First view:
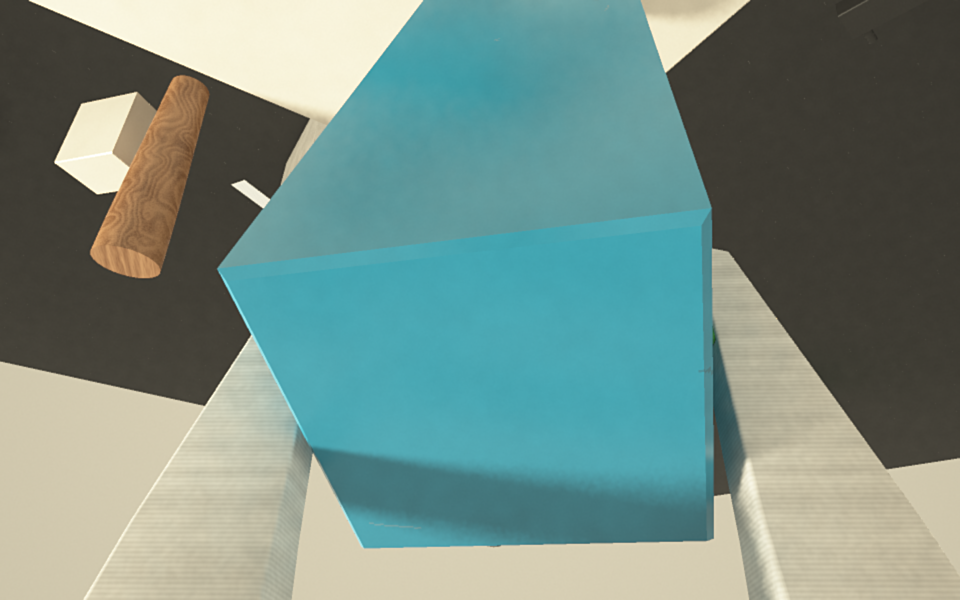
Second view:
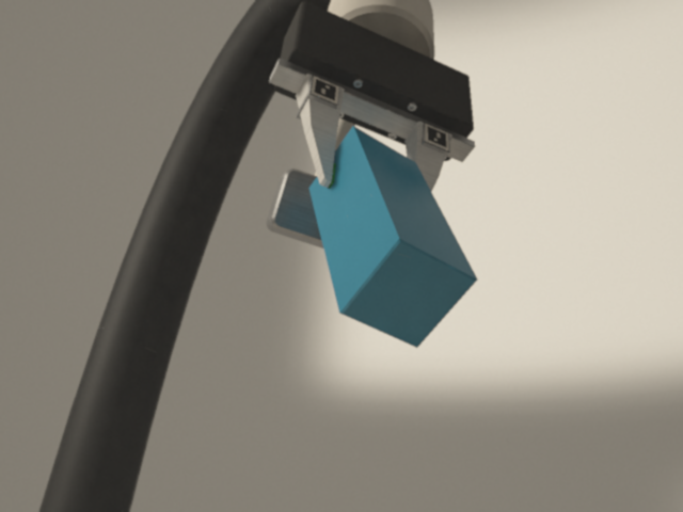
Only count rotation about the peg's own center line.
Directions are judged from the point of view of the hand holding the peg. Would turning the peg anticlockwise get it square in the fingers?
no

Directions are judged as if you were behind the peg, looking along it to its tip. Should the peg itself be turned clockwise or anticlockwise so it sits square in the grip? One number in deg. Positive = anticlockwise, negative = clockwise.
-9

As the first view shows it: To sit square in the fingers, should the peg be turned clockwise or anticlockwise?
clockwise
